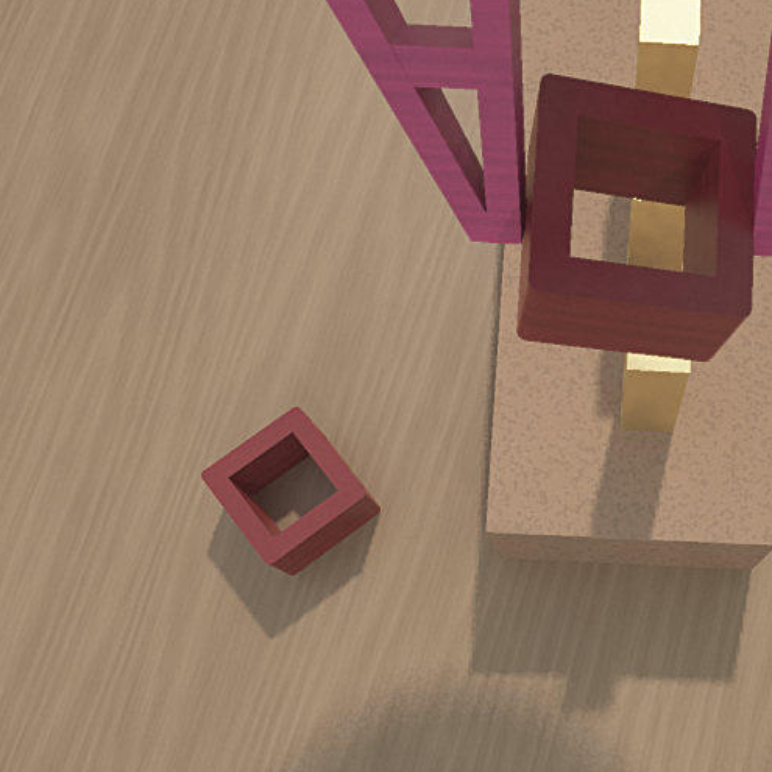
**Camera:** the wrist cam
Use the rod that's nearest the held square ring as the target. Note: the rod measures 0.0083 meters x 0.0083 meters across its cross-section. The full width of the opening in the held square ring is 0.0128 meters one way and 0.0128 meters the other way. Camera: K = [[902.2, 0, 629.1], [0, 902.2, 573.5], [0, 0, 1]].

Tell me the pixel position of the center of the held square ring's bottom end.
[620, 257]

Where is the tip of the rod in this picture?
[659, 341]

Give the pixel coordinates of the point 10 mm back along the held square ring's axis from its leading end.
[642, 206]

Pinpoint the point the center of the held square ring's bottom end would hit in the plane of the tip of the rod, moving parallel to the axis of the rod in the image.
[613, 370]

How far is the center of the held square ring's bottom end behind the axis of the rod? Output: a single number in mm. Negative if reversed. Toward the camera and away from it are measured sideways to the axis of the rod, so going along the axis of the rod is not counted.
-5

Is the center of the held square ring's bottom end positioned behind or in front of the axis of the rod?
in front

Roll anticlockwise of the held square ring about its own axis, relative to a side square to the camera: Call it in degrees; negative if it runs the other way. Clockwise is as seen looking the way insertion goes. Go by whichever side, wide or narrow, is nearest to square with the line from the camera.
19

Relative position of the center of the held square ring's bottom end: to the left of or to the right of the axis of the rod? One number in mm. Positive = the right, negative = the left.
-6

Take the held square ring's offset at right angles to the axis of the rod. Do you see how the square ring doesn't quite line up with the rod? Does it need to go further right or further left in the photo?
It needs to go further right.

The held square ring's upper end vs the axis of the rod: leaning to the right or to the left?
right

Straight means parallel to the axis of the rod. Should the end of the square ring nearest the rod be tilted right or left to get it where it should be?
right

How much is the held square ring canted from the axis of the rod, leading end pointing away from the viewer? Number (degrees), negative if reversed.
2
